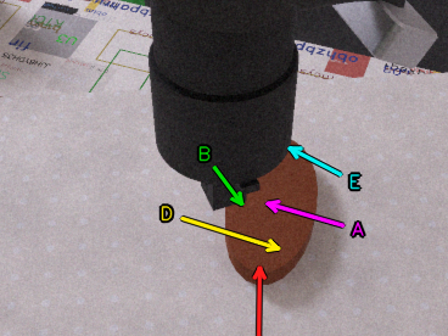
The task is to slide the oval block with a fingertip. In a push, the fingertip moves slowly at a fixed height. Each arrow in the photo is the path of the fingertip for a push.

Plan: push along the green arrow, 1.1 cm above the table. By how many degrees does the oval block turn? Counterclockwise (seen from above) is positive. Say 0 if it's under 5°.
15
